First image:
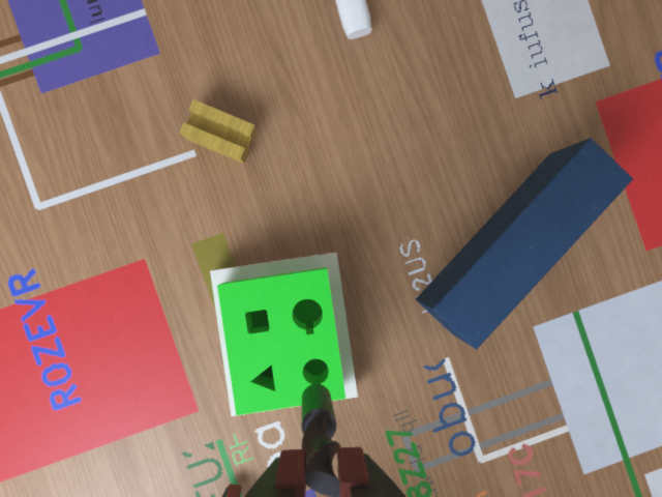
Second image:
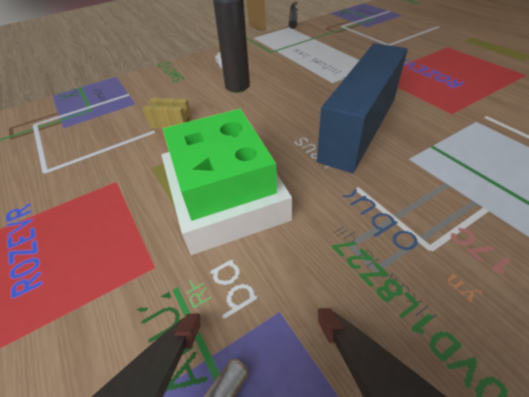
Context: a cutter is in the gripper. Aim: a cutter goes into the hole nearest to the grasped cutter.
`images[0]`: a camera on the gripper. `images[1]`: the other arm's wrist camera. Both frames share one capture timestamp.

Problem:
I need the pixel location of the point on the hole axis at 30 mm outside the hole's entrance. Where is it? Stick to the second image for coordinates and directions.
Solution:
[239, 106]
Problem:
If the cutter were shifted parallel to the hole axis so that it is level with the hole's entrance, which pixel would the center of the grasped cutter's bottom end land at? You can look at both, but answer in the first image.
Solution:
[315, 374]
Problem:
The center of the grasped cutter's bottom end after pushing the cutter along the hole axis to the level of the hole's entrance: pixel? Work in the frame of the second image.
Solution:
[246, 155]
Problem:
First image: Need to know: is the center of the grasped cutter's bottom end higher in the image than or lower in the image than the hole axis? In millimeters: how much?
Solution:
1 mm lower
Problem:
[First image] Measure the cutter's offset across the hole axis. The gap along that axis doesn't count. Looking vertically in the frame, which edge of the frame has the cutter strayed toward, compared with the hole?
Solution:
The bottom edge
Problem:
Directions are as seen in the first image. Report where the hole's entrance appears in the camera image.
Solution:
[315, 371]
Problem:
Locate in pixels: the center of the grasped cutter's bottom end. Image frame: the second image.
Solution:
[237, 87]
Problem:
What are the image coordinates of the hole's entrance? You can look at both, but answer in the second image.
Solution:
[245, 154]
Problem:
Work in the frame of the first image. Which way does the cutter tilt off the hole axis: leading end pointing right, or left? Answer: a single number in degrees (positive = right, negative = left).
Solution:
-1
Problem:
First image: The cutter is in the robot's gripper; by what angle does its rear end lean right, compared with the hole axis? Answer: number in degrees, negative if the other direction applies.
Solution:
1
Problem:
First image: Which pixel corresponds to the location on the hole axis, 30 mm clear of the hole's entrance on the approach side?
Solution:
[316, 387]
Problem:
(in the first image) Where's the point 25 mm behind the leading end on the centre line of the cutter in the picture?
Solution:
[318, 415]
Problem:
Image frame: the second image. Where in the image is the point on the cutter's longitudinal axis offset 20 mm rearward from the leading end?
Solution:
[233, 43]
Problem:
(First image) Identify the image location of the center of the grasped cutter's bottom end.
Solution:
[316, 397]
